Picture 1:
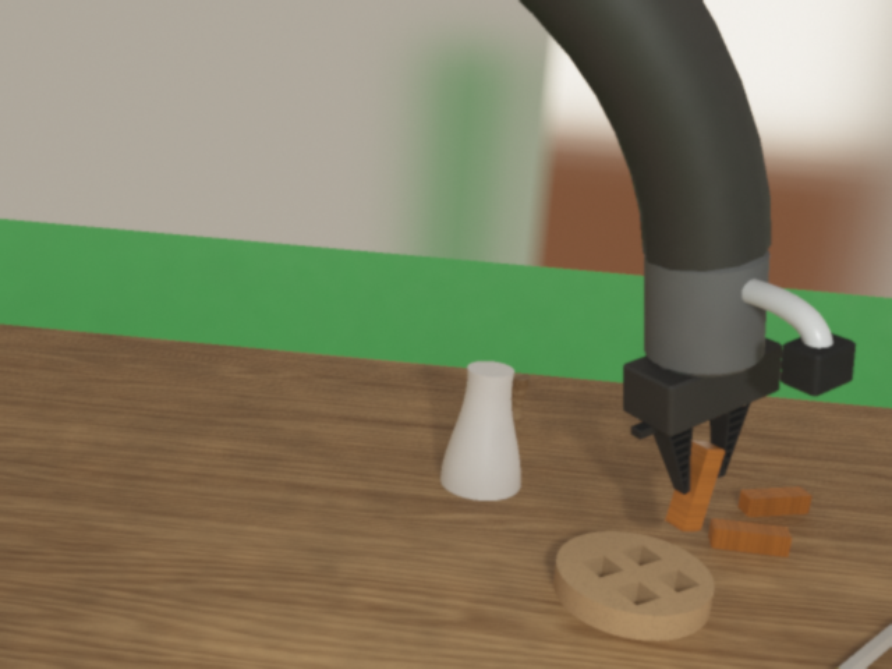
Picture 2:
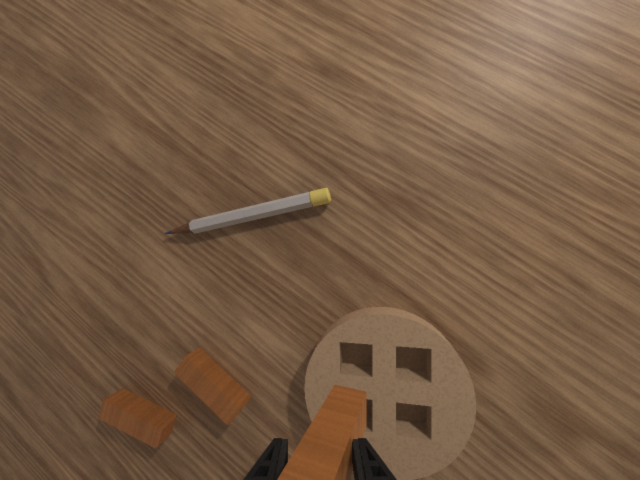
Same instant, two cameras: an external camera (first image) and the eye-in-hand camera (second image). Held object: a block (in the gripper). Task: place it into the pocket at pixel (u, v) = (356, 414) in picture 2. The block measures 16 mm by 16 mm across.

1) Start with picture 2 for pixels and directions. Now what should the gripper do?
Tilt the block's tail end 11° to the right, pivoting on its tip. Move the block 3.4 mm to the right and 30.1 mm away from the viewer. Then push it straight in.
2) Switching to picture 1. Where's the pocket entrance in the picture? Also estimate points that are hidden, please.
[641, 555]
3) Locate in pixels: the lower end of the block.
[682, 526]
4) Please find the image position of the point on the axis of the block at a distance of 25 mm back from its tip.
[693, 490]
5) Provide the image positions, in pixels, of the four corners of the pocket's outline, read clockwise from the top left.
[619, 551], [642, 544], [663, 559], [640, 565]
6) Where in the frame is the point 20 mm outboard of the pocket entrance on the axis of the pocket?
[645, 528]
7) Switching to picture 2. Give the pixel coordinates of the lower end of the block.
[350, 403]
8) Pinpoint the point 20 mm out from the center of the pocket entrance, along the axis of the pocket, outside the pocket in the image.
[354, 438]
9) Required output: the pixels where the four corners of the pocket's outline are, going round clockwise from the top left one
[339, 396], [372, 399], [372, 432], [340, 427]
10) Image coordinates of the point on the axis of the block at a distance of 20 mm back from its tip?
[337, 432]
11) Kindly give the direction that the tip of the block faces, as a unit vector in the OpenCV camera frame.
[0.38, -0.02, 0.93]
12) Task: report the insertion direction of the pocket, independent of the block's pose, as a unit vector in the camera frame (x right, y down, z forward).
[0.19, -0.01, 0.98]
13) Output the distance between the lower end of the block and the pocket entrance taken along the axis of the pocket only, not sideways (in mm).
37.0
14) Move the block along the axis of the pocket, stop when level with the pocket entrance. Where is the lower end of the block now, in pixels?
[354, 365]
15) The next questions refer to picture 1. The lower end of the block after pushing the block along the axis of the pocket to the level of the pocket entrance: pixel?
[673, 577]
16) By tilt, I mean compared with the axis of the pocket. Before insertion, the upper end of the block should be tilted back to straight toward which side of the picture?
Left
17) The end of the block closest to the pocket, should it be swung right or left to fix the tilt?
It should be swung right.
